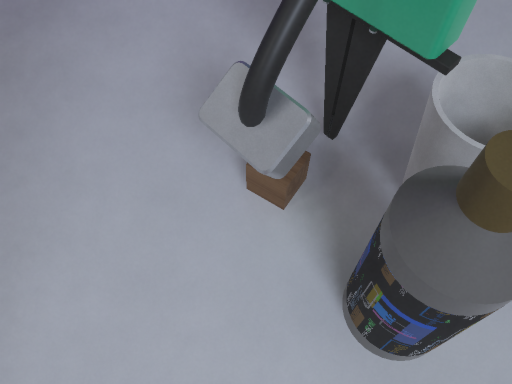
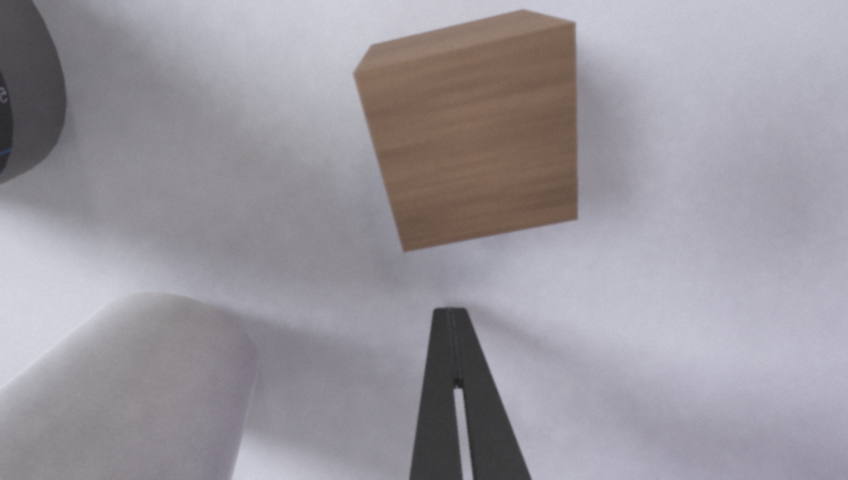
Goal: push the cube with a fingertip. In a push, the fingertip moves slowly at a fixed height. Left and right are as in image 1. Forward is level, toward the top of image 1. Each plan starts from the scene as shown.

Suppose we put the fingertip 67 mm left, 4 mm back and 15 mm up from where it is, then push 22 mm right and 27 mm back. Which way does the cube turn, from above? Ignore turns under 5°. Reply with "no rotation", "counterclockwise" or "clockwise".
clockwise

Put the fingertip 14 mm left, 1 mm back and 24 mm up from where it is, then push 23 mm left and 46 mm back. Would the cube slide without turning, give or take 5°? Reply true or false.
false

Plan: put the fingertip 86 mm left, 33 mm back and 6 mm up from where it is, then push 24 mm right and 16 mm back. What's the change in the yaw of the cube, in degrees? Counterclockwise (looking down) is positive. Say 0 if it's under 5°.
22

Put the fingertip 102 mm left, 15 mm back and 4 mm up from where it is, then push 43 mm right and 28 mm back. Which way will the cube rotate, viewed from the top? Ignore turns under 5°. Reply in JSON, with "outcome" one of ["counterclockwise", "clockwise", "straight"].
{"outcome": "counterclockwise"}
